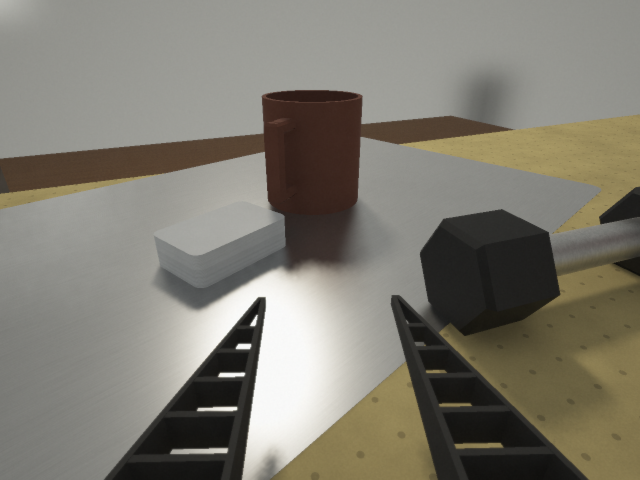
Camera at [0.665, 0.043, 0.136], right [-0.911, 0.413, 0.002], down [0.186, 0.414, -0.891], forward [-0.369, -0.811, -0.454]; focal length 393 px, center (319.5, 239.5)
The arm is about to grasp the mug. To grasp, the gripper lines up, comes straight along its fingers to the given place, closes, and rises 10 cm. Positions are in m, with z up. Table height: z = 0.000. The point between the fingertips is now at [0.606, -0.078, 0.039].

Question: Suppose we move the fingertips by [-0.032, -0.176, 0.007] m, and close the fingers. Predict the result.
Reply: It's held firmly, and lifts cleanly.

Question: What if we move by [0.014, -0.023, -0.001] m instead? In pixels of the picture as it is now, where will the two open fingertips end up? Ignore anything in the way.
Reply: [220, 283] and [336, 282]
